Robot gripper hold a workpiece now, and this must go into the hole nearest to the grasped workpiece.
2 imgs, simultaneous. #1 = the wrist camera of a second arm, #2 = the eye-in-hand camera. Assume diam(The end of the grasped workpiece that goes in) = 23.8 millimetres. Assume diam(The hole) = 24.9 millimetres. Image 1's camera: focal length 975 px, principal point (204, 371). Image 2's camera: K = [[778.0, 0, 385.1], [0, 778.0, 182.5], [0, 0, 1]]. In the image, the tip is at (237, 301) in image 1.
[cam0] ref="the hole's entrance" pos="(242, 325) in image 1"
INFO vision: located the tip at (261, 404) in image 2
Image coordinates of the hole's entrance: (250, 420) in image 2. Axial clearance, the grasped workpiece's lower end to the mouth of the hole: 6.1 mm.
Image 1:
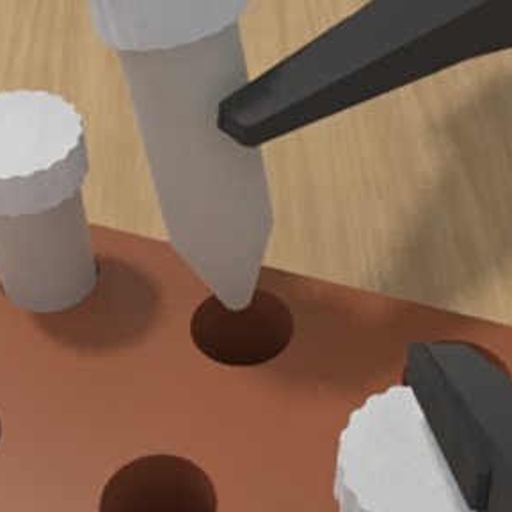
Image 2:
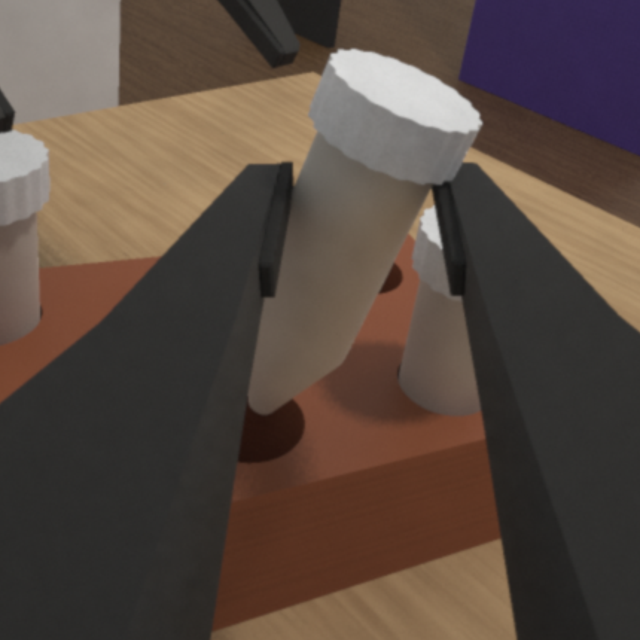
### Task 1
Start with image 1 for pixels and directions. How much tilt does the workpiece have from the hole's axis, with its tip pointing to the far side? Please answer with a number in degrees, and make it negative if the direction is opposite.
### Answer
-10
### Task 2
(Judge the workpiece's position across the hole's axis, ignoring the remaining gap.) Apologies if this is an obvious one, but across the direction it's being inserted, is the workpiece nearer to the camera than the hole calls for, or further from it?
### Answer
further
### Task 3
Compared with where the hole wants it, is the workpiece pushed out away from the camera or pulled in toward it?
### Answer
Pushed out
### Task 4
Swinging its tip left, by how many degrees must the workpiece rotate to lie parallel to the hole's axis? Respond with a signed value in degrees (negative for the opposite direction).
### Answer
9
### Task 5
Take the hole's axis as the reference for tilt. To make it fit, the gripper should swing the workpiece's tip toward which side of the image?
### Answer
Left
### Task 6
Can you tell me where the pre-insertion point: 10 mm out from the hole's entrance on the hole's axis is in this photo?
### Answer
(241, 297)
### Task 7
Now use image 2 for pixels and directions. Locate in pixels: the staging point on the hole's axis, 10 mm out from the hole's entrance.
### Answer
(254, 386)
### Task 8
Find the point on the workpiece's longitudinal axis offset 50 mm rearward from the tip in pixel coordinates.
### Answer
(344, 223)
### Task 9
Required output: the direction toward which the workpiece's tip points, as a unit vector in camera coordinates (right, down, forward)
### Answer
[-0.39, 0.82, 0.41]
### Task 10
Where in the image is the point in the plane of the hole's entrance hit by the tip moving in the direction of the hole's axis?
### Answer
(259, 424)
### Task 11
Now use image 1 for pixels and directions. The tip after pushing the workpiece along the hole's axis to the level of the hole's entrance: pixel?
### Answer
(238, 319)
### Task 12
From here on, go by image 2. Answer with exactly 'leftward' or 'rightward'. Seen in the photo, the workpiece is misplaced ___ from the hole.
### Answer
rightward
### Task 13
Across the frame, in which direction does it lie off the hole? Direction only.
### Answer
right
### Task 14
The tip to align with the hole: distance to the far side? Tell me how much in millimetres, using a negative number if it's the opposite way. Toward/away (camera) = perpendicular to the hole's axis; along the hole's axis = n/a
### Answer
1.0
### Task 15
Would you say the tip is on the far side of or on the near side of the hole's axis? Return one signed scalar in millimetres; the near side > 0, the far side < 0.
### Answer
1.0
